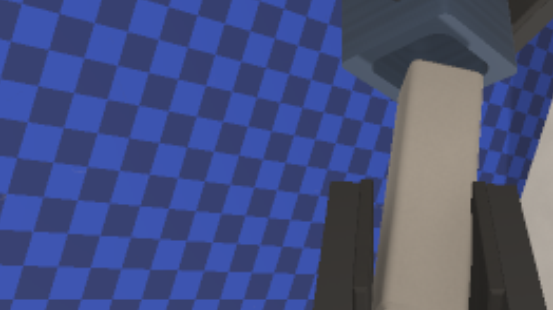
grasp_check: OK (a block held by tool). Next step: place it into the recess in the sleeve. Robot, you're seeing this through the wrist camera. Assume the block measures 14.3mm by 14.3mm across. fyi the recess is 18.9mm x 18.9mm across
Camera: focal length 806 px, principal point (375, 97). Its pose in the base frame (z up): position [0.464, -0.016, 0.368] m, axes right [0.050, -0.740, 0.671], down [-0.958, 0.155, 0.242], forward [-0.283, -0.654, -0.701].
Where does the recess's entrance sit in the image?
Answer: (430, 68)

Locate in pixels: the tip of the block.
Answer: (440, 83)

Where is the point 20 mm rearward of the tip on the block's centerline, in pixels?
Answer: (431, 172)

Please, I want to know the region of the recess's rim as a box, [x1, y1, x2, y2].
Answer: [363, 28, 496, 103]

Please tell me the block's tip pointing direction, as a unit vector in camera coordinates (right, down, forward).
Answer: [0.13, -0.82, 0.56]

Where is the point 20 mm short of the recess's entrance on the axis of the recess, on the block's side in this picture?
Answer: (436, 158)

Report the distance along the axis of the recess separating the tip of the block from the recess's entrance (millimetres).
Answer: 3.3 mm

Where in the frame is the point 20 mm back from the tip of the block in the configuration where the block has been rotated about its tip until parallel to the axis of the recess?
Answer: (447, 174)

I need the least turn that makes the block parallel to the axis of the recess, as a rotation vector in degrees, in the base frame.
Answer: [7, 2, 6]

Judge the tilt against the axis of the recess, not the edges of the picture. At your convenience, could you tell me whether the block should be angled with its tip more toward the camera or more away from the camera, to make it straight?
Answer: Toward

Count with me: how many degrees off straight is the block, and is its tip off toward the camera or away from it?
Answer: 3 degrees, away from the camera.

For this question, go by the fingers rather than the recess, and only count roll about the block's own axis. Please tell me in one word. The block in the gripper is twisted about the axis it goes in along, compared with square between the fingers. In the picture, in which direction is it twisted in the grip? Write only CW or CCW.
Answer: CW

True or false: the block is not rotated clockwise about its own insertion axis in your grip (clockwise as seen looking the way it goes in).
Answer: False

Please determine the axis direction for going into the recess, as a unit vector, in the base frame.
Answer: [0.67, -0.46, -0.59]

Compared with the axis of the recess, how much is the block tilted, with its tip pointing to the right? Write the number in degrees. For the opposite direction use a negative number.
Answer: 8

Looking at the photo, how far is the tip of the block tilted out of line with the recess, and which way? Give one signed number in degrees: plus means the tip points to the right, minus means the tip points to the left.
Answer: 8°
